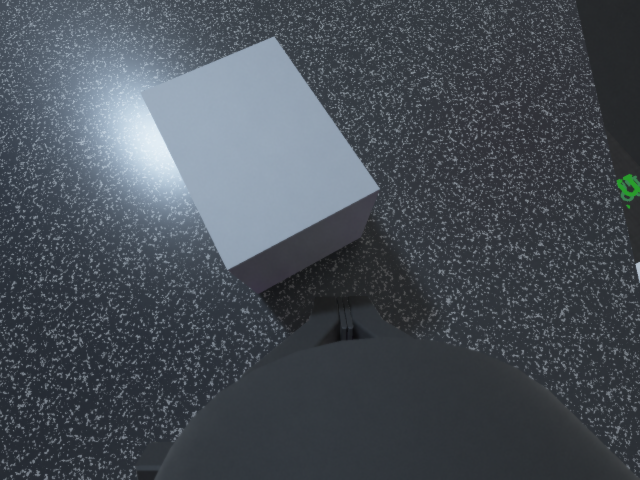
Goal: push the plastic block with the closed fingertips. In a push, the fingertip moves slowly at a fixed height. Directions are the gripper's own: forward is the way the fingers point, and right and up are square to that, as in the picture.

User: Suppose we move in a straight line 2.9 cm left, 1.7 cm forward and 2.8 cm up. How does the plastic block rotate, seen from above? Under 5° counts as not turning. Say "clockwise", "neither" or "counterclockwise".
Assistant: clockwise

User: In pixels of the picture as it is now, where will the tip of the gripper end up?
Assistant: [279, 243]

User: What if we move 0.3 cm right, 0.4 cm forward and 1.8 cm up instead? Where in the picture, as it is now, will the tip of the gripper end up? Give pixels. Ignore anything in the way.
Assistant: [347, 272]
